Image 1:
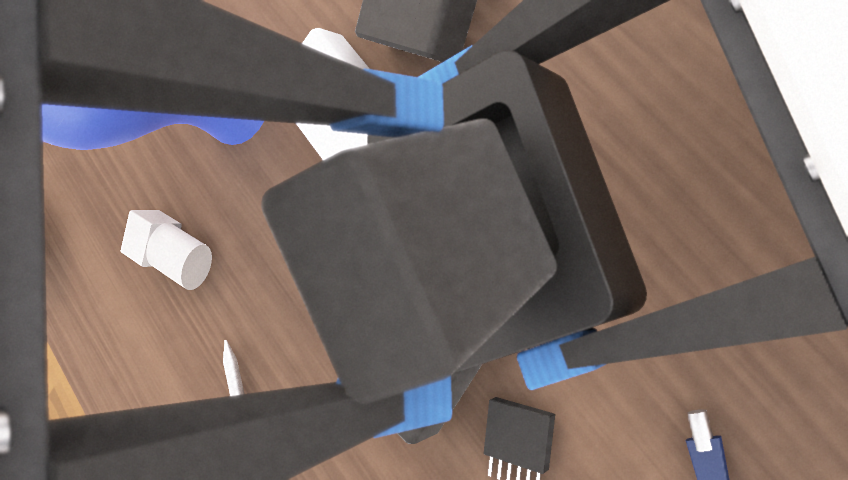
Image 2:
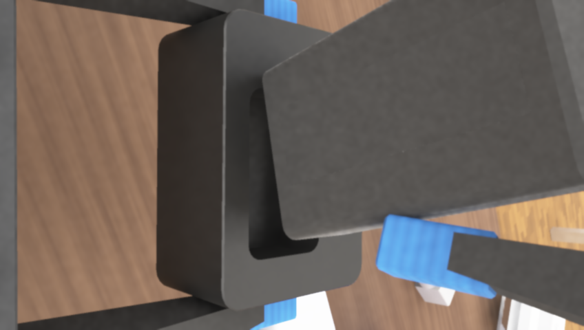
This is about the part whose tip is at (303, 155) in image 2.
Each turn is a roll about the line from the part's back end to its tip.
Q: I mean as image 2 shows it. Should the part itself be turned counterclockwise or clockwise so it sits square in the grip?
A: clockwise
